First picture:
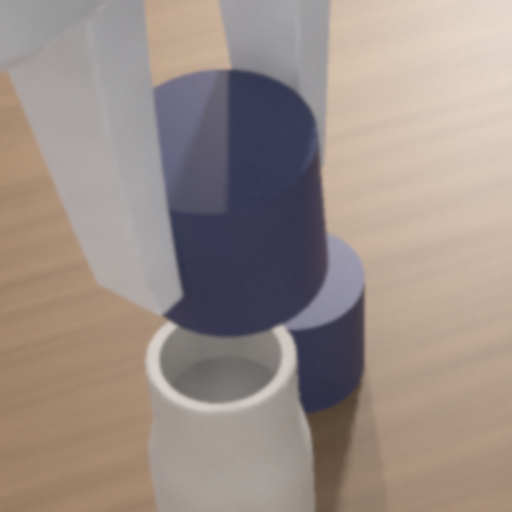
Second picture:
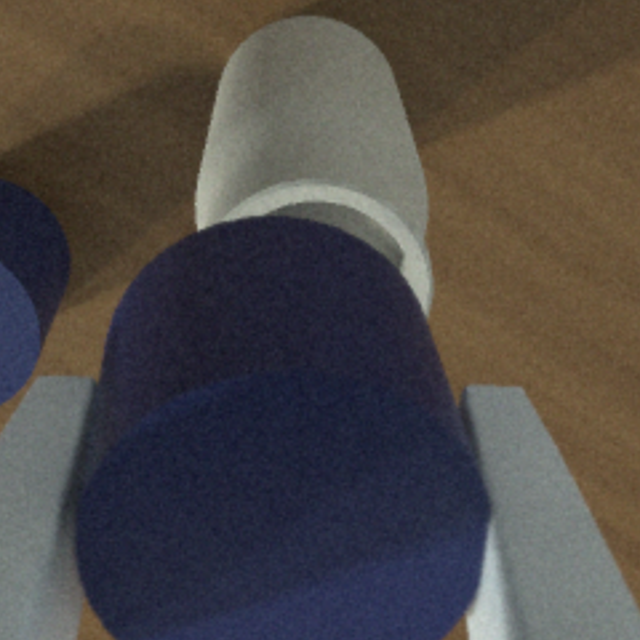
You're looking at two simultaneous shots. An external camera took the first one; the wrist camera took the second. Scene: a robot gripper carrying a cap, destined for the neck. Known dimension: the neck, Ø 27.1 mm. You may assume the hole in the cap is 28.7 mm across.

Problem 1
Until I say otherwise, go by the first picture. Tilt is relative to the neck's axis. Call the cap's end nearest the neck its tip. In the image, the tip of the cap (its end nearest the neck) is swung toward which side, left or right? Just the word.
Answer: right

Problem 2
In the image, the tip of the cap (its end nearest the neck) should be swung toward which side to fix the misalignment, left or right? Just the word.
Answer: left

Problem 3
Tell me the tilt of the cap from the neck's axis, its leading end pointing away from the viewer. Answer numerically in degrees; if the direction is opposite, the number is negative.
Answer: 2.6

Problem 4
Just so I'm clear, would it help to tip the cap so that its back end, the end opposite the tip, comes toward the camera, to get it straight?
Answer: No

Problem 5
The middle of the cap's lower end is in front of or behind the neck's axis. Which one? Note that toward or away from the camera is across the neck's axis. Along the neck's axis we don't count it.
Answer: behind

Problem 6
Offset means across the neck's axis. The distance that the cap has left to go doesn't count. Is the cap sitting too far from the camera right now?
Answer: Yes
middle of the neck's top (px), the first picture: (220, 356)
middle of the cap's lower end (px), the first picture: (235, 265)
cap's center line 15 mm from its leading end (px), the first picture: (225, 204)
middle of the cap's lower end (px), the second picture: (268, 367)
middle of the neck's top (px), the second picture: (314, 292)
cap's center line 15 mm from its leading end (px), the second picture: (275, 450)
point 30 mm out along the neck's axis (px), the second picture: (319, 432)
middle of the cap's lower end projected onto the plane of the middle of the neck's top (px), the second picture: (271, 283)
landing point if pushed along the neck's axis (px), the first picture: (242, 342)
